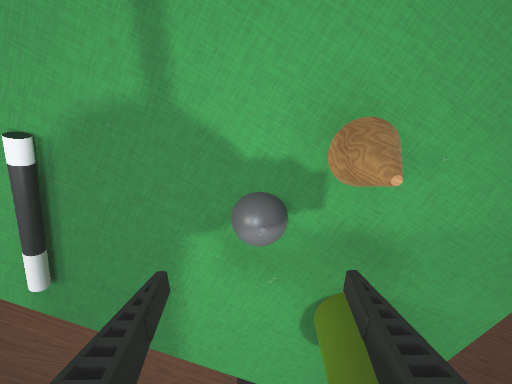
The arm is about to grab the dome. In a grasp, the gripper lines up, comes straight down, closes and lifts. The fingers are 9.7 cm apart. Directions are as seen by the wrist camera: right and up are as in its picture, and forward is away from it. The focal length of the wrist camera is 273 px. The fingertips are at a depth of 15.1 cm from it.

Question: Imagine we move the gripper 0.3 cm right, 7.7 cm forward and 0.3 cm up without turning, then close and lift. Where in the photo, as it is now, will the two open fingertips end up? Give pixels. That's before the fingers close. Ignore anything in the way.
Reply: (201, 247) and (318, 247)

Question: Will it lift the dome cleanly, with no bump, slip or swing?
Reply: No.

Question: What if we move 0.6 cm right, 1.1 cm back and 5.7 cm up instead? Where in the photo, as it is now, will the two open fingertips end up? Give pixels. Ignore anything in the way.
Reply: (173, 177) and (362, 176)

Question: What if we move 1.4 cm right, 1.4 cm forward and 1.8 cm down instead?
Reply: (199, 302) and (359, 301)

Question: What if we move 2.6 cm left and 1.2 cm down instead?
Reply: (121, 303) and (297, 301)

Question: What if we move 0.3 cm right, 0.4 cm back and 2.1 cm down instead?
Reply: (171, 322) and (352, 321)

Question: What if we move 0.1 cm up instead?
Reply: (168, 279) and (344, 278)

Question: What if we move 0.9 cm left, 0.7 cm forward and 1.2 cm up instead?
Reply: (156, 257) and (324, 255)

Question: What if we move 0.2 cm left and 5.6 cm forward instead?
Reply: (189, 257) and (317, 256)
